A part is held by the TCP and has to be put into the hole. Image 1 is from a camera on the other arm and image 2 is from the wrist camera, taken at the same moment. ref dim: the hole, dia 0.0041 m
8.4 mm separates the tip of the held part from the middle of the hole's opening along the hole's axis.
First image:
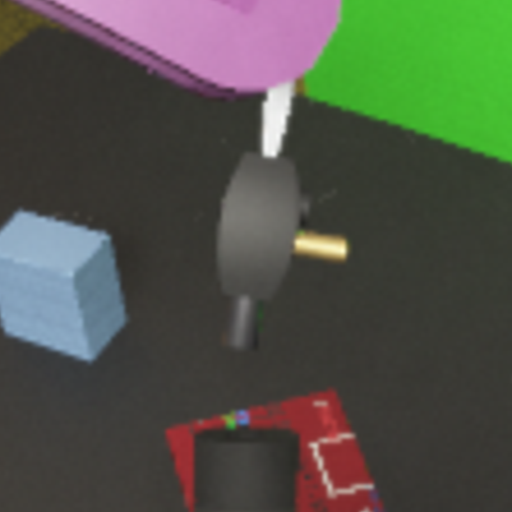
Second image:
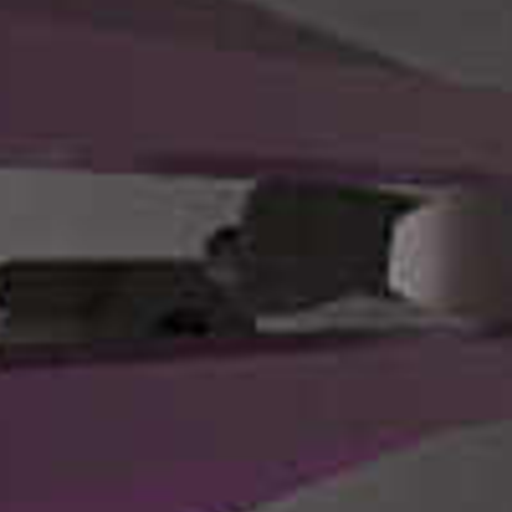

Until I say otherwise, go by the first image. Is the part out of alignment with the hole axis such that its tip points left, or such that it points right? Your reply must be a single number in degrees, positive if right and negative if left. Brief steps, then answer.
Tip at (238, 347)
20 mm back along its center line: (268, 160)
If it were straight, that would be at (239, 158)
The difference has a component of 28.7 px right
At about 9.66 px/mm, that's 28.7 / 9.66 = 3.0 mm
Its rear end leans asin(3.0 / 20) = 9° that way, so its tip points left
Final answer: -9
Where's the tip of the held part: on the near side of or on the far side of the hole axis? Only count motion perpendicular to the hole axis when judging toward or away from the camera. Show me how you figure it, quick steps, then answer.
The first image: tip at (238, 347), hole at (246, 434)
The second image: tip at (228, 254), hole at (183, 336)
Let g be the gap along the axis, d the offset away from the first image's camera, and s the offset to the right in the first image
s ≈ -0.9 mm
In the first image it looks 9.2 mm out along the axis: 0.98 g + 0.17 d = 9.2
In the second image it looks -5.6 mm across the axis (down is positive): -1.0 d + 0.06 s = -5.6
Solving: g = 8.4 mm, d = 5.5 mm
Final answer: Far side
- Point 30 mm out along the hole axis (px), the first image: (248, 140)
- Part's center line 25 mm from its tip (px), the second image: (445, 255)
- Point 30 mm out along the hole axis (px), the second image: (361, 351)
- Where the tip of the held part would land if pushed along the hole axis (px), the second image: (184, 255)
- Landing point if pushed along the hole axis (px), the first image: (238, 425)
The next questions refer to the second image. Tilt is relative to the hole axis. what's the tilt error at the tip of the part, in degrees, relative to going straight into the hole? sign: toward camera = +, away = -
+9°
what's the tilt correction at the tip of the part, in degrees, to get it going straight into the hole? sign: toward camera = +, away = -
-9°
